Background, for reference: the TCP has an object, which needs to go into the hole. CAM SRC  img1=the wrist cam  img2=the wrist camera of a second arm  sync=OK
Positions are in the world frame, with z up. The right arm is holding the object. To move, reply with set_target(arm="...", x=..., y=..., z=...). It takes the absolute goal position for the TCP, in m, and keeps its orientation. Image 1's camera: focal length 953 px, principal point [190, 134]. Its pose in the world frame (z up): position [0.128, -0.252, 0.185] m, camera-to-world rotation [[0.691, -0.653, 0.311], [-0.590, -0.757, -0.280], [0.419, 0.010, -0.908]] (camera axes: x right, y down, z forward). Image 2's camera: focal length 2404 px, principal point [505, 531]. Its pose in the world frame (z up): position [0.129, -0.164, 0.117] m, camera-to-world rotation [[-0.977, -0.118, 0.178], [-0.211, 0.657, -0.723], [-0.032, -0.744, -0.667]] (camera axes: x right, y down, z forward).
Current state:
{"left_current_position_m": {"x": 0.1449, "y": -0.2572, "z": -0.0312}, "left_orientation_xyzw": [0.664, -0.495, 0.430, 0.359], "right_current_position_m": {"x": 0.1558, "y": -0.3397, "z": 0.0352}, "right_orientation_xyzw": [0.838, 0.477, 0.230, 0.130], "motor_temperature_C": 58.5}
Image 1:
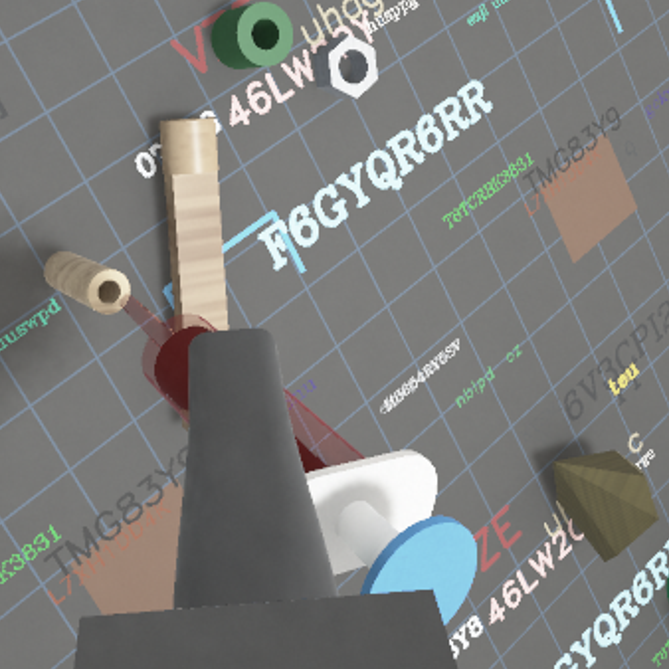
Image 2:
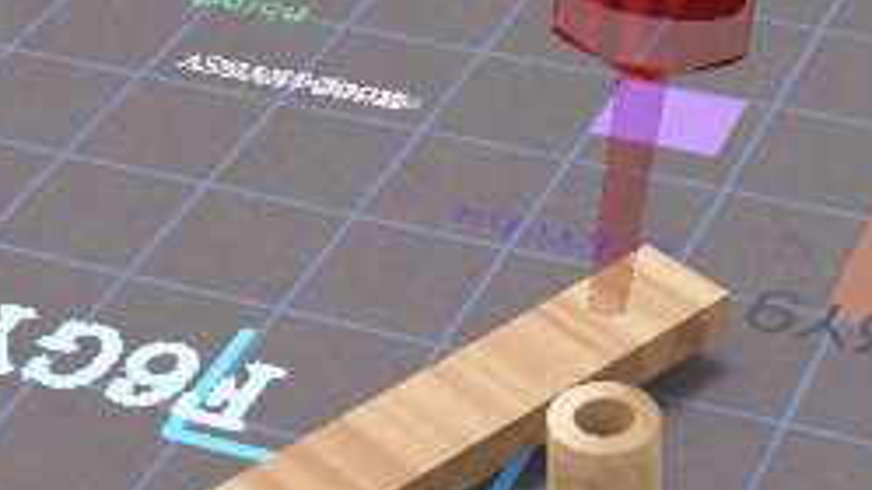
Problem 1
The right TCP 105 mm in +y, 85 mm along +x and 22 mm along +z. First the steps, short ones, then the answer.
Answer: Now at {"x": 0.1558, "y": -0.3397, "z": 0.0352}
Move by {"x": 0.0850, "y": 0.1050, "z": 0.0220}
x: 0.1558 + 0.0850 = 0.2408
y: -0.3397 + 0.1050 = -0.2347
z: 0.0352 + 0.0220 = 0.0572
=> set_target(arm="right", x=0.2408, y=-0.2347, z=0.0572)
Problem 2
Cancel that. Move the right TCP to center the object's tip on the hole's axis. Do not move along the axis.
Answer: set_target(arm="right", x=0.1562, y=-0.3401, z=0.0352)
